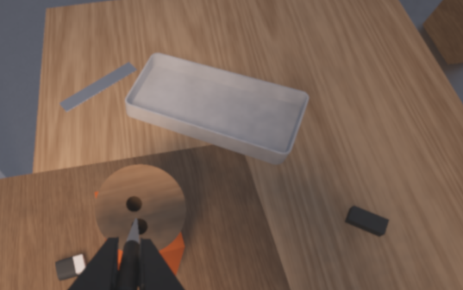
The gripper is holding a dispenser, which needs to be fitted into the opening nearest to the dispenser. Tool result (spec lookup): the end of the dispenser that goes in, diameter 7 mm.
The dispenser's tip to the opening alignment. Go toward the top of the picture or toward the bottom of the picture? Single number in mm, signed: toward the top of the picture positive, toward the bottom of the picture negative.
-3.4
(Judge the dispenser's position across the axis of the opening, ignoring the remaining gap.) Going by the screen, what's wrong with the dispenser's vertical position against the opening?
It's high
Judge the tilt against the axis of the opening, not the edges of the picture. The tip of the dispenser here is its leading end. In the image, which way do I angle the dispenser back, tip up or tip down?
Tip down
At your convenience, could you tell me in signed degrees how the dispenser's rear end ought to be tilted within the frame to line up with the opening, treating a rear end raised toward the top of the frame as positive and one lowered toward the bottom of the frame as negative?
+21.6°
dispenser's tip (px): (136, 219)
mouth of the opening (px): (139, 226)
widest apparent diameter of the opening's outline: 16 px
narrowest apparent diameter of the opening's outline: 16 px
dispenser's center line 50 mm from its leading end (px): (132, 246)
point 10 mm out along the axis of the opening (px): (139, 224)
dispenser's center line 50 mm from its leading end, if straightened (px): (136, 205)
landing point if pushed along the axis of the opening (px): (135, 221)
